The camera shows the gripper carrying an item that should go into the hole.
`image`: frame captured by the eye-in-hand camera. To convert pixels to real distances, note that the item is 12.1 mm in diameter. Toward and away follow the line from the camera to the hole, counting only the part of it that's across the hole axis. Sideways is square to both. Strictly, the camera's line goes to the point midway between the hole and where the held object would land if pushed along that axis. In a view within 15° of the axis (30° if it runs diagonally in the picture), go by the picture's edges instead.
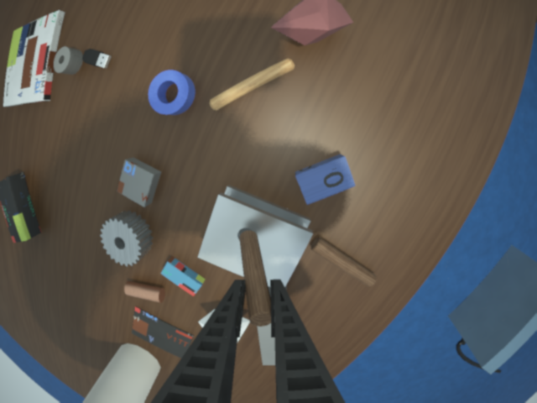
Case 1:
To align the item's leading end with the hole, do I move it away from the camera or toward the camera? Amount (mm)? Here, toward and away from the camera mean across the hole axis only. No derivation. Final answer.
away, 4.1 mm
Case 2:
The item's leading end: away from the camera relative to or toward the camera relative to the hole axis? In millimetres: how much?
toward, 4.1 mm
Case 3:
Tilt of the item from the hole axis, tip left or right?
left
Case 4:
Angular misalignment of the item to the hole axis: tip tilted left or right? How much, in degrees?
left, 18°
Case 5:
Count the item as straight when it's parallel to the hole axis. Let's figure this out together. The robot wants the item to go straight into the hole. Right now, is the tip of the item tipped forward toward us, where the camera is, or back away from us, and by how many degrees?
Forward toward us, 7 degrees.
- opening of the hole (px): [246, 236]
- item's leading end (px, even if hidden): [248, 237]
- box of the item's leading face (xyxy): [240, 230, 256, 243]
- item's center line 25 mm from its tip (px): [252, 262]
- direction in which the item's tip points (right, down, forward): [-0.16, -0.48, 0.86]
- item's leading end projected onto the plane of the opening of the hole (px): [250, 232]
